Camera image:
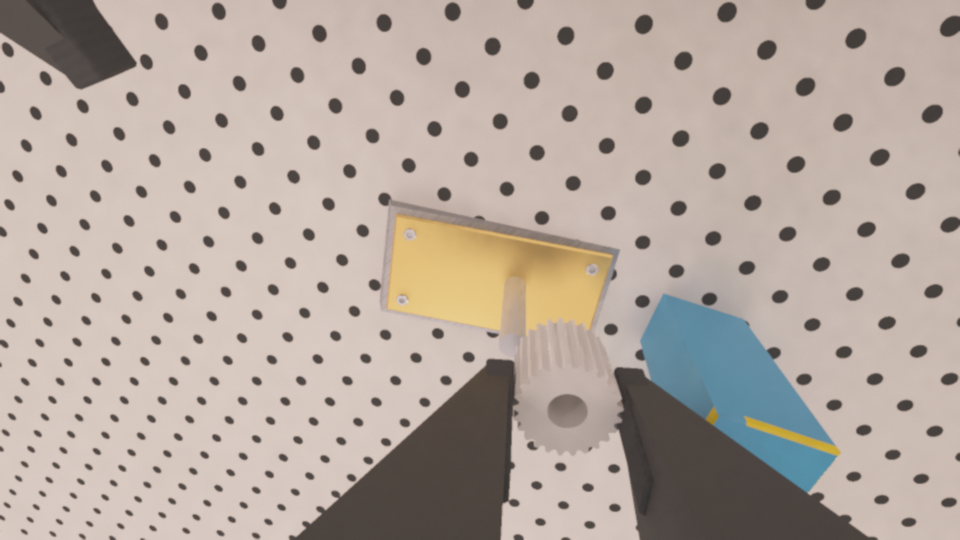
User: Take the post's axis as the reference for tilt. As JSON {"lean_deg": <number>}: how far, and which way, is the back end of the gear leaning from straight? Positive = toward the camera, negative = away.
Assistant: {"lean_deg": 4}
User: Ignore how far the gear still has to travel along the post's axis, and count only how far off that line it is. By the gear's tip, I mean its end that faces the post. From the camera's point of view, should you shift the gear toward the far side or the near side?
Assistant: The near side
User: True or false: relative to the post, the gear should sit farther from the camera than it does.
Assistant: False
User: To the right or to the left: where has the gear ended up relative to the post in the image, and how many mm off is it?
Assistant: To the right, 12.0 mm
